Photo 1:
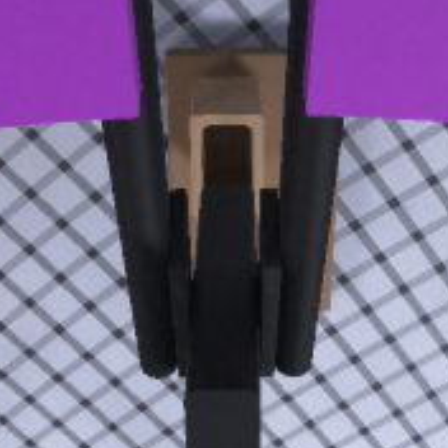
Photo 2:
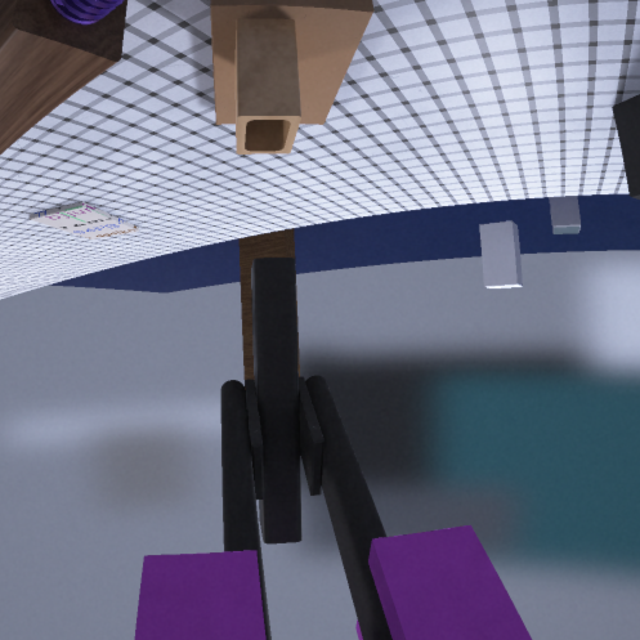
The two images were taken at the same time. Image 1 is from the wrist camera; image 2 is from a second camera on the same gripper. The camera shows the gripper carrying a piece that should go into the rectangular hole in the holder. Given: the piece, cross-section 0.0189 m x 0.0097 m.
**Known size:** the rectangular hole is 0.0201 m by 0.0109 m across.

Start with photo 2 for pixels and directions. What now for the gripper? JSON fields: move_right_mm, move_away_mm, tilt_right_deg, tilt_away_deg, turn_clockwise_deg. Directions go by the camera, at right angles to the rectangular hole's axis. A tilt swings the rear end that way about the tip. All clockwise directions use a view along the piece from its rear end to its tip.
{"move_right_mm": -0.1, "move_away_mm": 0.5, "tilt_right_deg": 1, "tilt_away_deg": 0, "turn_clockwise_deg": 0}
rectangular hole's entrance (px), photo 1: (227, 166)
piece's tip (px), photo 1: (227, 230)
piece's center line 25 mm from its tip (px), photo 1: (226, 293)
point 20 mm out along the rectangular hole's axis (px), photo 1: (227, 201)
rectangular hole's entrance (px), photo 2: (266, 136)
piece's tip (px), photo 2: (271, 264)
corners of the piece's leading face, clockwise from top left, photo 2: (253, 258), (296, 257), (286, 270), (250, 270)
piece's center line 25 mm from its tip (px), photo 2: (274, 365)
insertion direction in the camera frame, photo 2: [-0.04, -1.00, -0.08]
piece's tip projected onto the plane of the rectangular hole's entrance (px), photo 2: (266, 135)
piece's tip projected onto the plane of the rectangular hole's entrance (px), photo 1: (227, 164)
